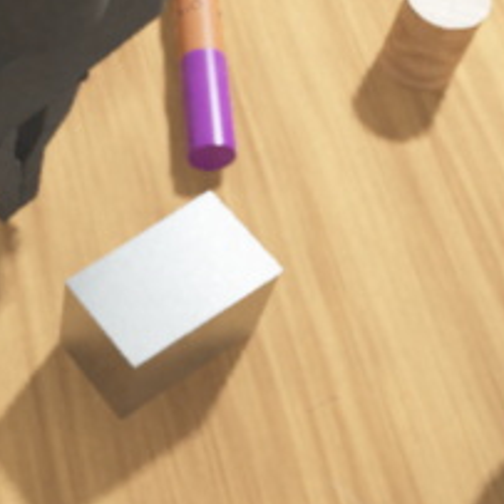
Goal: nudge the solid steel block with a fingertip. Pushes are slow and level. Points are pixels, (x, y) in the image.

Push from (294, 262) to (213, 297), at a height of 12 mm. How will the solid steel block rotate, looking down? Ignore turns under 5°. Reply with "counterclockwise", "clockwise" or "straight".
straight
